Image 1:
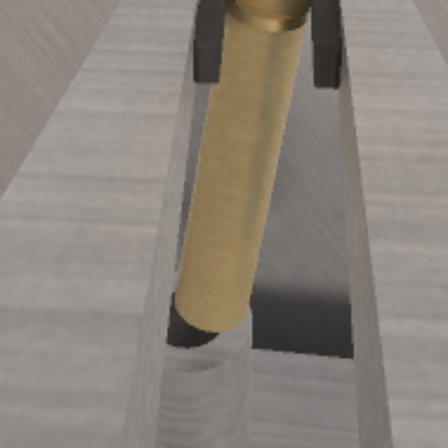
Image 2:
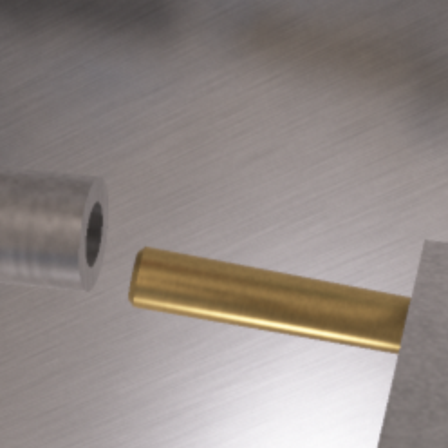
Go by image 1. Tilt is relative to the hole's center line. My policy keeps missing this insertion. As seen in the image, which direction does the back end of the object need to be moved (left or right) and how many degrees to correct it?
Left, 8 degrees
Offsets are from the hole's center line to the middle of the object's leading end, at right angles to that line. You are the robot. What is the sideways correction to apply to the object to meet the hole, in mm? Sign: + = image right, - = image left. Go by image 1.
-2 mm
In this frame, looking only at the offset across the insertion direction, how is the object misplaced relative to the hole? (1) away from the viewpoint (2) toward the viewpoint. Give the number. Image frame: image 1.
2
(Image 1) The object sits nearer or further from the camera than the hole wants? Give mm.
Nearer, 4 mm.
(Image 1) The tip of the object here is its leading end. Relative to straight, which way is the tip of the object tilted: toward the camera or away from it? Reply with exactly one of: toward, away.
toward
